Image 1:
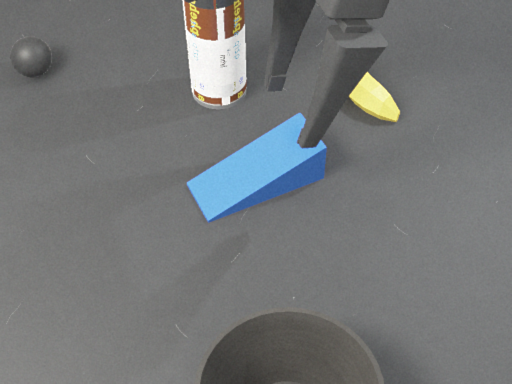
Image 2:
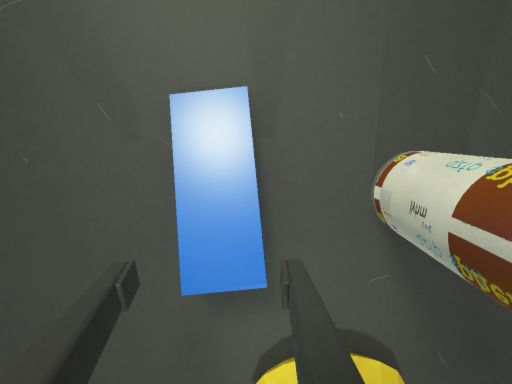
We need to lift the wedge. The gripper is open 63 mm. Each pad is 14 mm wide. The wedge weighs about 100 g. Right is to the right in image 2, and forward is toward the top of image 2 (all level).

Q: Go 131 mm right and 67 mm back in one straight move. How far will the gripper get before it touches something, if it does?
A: All the way
